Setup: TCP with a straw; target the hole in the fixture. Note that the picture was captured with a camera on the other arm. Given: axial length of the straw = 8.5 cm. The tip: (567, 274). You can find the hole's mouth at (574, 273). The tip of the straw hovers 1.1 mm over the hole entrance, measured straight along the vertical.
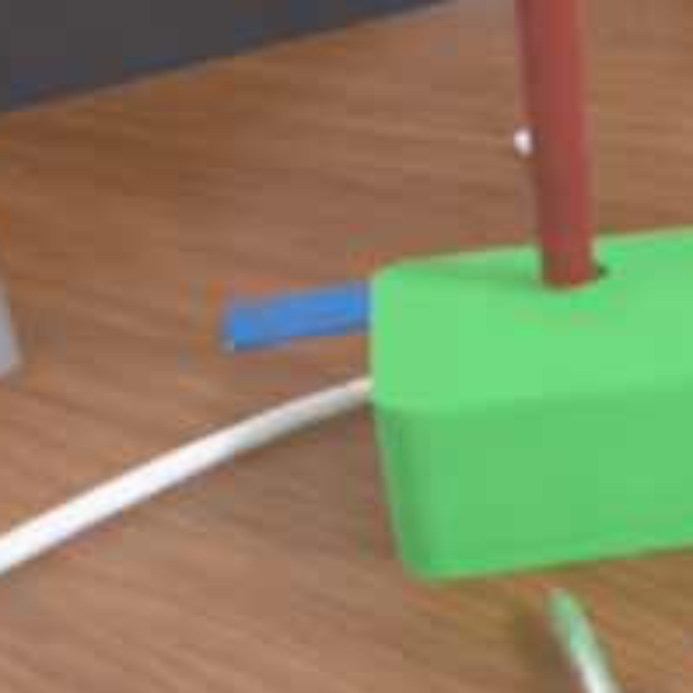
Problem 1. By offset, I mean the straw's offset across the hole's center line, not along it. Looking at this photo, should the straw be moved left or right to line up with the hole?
It should be moved right.
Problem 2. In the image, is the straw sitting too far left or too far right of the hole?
Left
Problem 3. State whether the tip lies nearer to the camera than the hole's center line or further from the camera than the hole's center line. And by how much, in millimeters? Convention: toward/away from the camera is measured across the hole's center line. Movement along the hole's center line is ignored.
Nearer, 3.4 mm
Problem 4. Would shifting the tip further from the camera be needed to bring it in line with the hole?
Yes
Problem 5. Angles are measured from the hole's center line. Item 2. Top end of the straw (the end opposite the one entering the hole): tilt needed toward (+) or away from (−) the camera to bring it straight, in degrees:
-11°
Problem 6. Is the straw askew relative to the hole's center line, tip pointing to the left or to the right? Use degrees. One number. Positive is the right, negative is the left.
0
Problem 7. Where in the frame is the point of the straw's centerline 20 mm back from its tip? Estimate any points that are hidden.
(559, 179)
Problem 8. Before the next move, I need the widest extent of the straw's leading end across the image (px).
55 px
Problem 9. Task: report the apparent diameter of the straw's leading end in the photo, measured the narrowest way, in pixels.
28 px
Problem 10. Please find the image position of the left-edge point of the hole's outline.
(540, 276)
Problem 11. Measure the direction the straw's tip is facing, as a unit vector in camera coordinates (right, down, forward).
[0.04, 0.76, 0.65]
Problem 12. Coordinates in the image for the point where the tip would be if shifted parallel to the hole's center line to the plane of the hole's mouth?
(568, 280)
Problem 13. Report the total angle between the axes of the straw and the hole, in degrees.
11°
